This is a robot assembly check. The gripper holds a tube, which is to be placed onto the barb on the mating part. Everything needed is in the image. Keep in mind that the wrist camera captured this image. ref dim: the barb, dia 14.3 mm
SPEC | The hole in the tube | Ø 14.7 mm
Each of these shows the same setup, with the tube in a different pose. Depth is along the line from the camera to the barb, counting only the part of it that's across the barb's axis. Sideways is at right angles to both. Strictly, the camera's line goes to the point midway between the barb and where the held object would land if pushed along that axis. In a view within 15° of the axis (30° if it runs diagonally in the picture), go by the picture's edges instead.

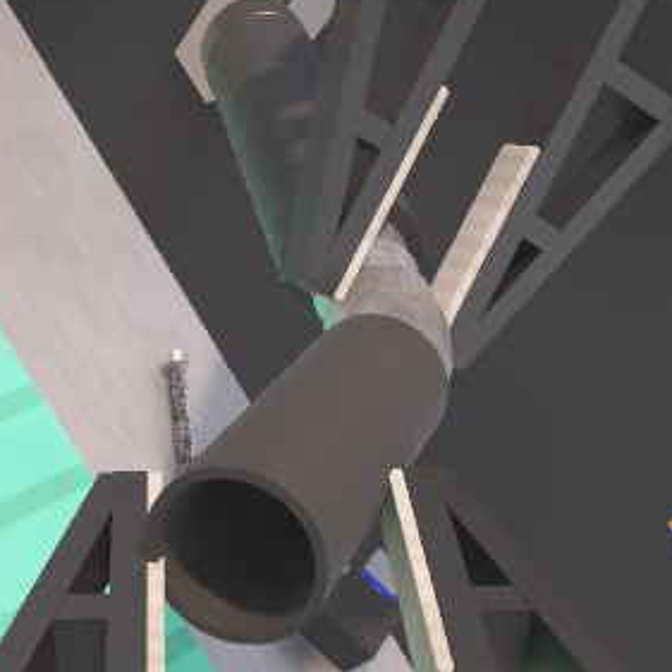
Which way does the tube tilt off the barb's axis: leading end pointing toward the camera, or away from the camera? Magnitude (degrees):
22° away
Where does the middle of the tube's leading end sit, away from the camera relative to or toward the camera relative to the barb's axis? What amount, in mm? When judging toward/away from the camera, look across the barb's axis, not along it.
2.8 mm toward
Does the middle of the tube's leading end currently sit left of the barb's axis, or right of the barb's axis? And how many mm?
3.8 mm left
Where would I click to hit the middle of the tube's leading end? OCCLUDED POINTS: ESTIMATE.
[376, 384]
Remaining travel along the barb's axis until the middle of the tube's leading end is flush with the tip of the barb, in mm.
4.2 mm

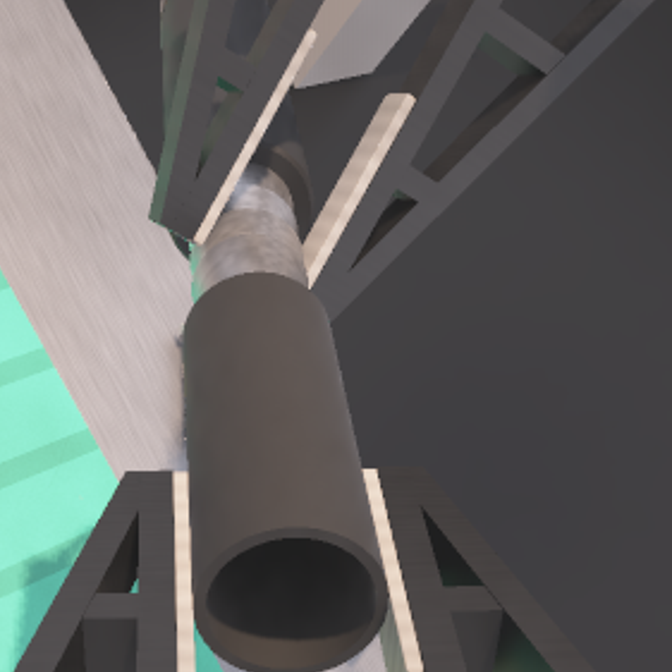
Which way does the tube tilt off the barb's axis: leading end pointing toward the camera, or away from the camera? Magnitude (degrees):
0°
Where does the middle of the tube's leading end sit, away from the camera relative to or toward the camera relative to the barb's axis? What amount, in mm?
0.0 mm
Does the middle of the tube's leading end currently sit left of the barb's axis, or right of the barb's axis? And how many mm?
0.0 mm
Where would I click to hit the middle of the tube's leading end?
[256, 337]
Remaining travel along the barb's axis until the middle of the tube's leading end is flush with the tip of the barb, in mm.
5.4 mm

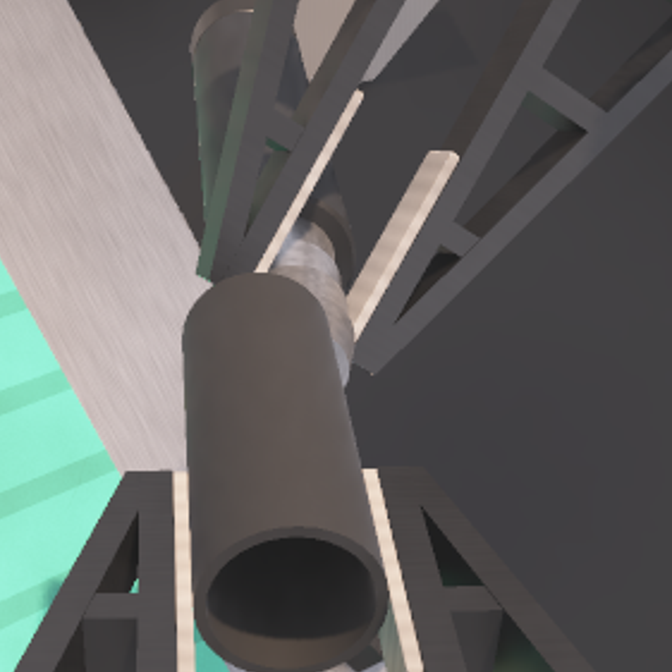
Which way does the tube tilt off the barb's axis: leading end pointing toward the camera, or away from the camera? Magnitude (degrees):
0°
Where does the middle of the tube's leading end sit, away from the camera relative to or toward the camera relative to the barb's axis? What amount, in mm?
7.5 mm toward
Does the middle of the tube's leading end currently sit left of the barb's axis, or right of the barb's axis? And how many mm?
4.8 mm left
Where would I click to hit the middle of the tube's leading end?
[255, 338]
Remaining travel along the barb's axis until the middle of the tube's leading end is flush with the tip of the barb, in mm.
3.3 mm

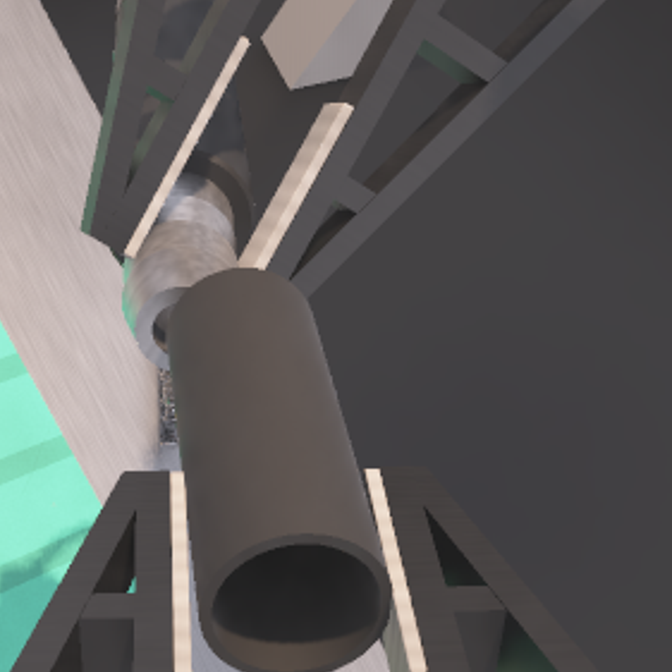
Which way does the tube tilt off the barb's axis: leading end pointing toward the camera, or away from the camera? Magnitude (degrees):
2° toward
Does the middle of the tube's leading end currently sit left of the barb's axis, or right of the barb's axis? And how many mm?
6.4 mm right
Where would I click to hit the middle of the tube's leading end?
[240, 332]
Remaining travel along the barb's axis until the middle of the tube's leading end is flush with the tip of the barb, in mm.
1.1 mm

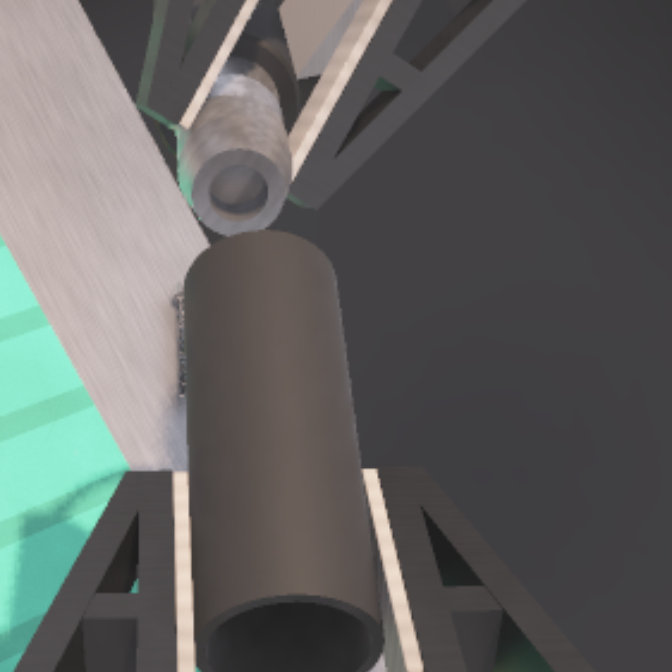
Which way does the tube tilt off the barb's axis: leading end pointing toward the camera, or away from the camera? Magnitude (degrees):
15° toward
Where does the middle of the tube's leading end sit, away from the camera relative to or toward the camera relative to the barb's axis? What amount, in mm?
3.8 mm away
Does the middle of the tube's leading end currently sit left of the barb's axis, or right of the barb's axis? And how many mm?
0.9 mm right
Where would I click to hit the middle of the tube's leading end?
[259, 288]
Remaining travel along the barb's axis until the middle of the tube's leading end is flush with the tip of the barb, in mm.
17.6 mm

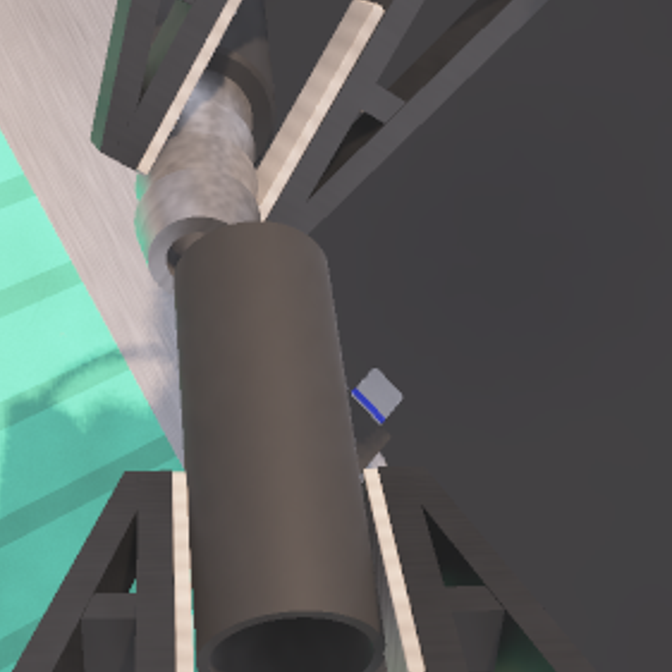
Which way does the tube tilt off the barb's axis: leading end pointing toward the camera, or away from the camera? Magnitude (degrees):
10° toward
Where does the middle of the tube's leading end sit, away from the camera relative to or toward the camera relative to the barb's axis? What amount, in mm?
1.5 mm away
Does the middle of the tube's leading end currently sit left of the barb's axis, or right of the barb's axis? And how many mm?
5.5 mm right
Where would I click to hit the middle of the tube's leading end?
[250, 276]
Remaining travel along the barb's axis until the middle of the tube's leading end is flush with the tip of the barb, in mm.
1.5 mm

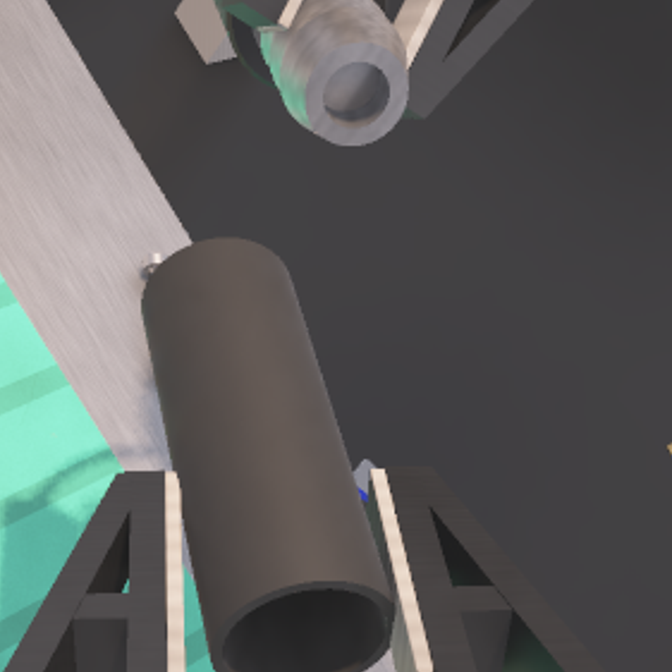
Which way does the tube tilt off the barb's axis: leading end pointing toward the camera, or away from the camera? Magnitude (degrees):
12° toward
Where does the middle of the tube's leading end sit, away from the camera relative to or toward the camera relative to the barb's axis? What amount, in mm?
13.4 mm away
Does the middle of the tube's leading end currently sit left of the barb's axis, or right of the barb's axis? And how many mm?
21.8 mm left
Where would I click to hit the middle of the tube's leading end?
[216, 298]
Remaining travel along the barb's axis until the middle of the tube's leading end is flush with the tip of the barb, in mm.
4.7 mm
